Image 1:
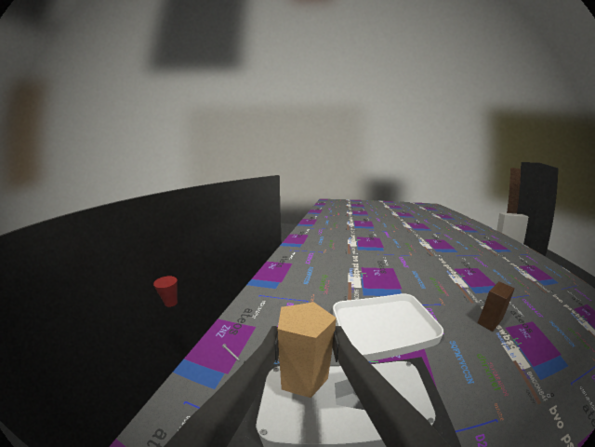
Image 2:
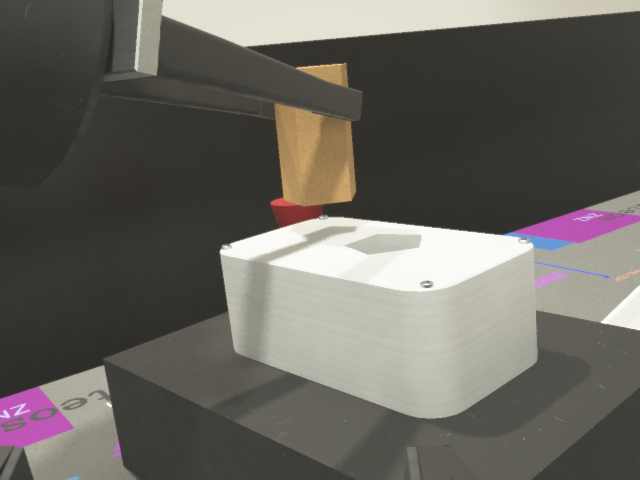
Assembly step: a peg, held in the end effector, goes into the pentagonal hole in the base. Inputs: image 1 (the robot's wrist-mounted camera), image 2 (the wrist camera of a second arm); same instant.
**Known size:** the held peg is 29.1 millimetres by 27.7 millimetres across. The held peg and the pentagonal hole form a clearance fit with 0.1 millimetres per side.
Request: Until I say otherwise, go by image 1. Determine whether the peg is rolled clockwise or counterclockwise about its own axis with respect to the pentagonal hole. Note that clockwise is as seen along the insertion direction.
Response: counterclockwise
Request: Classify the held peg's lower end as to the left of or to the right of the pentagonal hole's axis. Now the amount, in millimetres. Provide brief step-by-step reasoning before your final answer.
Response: Lower end at [302, 379], pentagonal hole at [354, 392]
Gap along the axis ≈ 14.1 mm
Pushed straight in, it lands at [302, 391]
Its miss has a component of 51.6 px left
Scale that way ≈ 1.54 px/mm
Offset = 51.6 / 1.54 = 33.5 mm
Answer: left, 33.5 mm
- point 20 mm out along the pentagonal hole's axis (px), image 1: [359, 375]
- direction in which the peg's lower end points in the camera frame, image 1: [-0.01, 0.97, 0.23]
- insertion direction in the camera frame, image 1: [0.01, 0.97, 0.24]
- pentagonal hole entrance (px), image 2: [385, 243]
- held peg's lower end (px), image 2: [322, 197]
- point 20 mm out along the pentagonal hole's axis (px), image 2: [381, 188]
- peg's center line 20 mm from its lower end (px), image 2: [317, 146]
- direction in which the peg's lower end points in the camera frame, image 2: [0.09, 0.97, 0.25]
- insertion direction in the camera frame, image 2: [0.11, 0.97, 0.24]
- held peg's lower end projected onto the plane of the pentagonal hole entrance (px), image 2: [326, 232]
